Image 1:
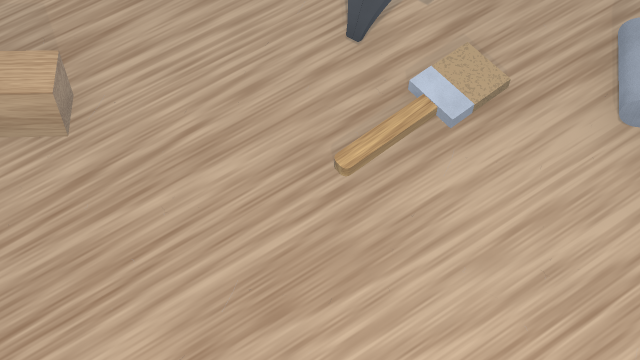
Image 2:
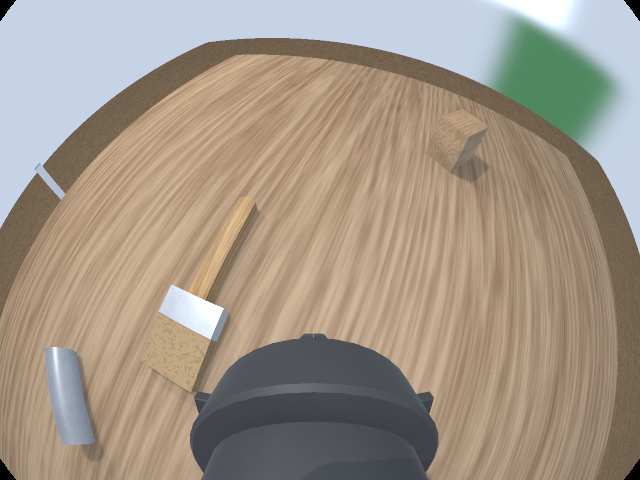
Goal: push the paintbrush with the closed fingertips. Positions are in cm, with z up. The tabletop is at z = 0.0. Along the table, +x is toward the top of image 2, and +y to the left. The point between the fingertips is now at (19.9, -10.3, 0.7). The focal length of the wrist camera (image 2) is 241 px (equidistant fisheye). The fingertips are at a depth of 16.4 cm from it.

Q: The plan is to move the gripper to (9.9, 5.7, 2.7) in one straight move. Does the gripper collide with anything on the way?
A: No

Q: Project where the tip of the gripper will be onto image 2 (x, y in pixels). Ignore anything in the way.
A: (108, 426)

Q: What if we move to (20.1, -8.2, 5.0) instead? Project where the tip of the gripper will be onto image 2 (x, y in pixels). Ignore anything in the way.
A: (275, 323)

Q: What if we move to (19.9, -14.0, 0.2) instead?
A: (362, 336)

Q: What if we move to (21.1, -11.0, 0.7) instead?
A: (323, 320)

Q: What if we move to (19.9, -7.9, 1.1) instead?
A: (279, 335)
